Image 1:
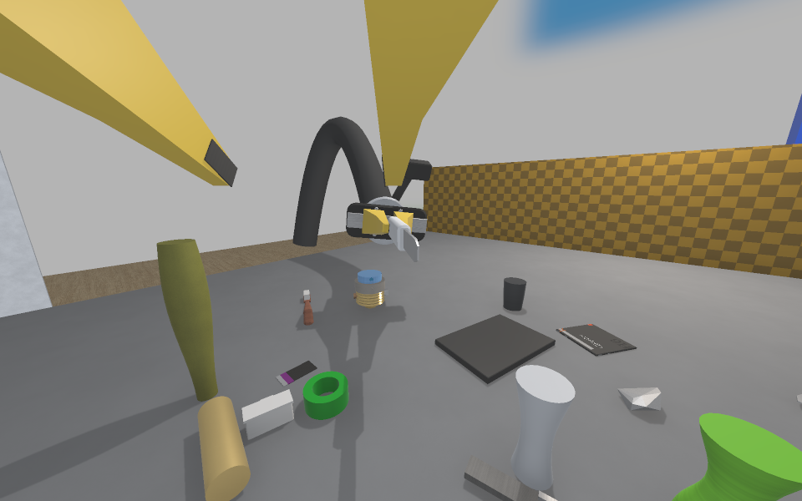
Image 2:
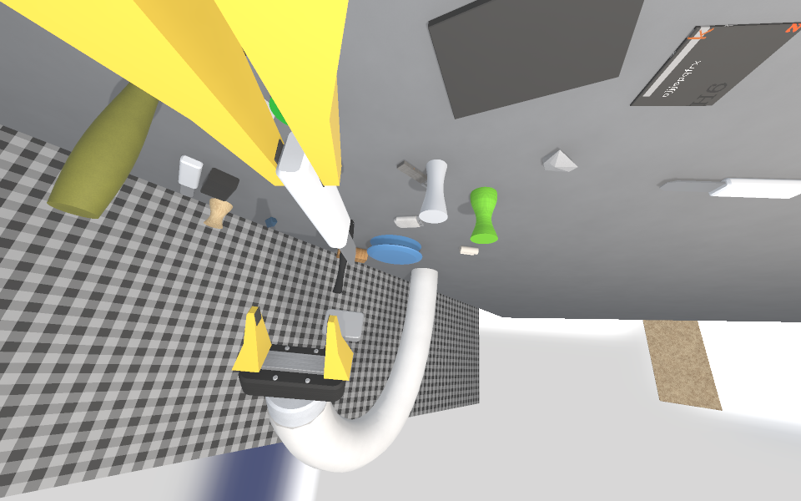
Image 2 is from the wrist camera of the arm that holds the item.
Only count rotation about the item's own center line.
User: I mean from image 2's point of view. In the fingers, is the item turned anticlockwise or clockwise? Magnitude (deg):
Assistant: Clockwise, 6°
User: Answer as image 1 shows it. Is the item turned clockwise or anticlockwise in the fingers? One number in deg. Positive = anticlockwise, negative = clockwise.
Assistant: 6
